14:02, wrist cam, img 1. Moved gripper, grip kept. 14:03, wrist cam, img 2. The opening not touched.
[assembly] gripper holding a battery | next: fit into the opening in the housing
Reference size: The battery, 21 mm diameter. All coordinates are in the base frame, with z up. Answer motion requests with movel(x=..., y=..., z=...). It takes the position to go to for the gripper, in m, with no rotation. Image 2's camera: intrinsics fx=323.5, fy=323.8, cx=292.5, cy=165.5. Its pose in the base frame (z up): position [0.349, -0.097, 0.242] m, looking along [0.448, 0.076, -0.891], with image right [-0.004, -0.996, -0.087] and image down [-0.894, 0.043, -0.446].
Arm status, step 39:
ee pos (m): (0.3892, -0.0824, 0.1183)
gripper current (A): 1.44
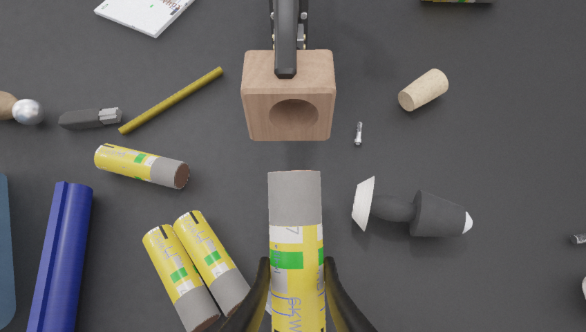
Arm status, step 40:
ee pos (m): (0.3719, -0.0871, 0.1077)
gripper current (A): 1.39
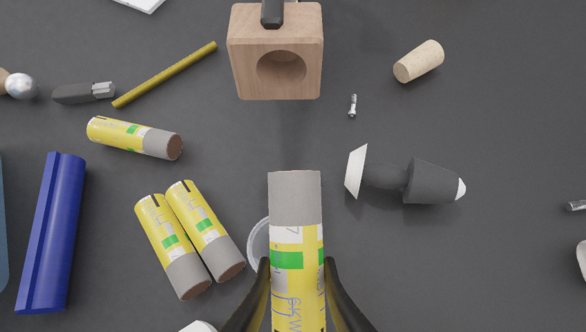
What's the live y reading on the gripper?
-0.0871 m

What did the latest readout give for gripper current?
1.39 A

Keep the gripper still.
movel(x=0.3719, y=-0.0871, z=0.1077)
